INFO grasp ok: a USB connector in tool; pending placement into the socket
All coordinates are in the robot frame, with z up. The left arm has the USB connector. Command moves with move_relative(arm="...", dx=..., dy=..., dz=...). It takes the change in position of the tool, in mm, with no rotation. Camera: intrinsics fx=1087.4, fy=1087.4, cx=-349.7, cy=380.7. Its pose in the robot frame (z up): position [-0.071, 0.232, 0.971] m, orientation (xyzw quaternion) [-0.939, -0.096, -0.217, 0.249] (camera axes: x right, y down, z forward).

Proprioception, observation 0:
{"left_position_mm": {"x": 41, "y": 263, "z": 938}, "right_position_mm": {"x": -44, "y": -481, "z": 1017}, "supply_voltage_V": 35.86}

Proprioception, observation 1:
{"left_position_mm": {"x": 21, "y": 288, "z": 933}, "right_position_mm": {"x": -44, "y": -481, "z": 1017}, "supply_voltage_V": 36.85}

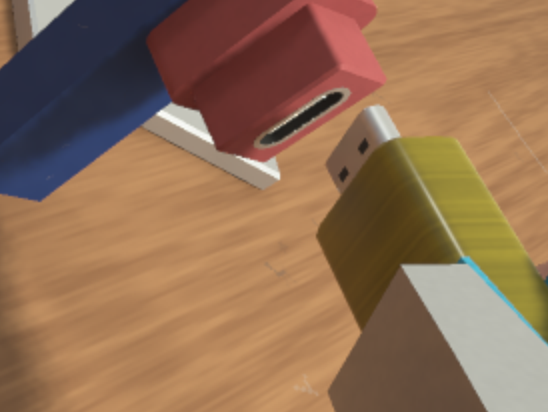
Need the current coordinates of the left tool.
{"x": 21, "y": 288, "z": 933}
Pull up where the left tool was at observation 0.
{"x": 41, "y": 263, "z": 938}
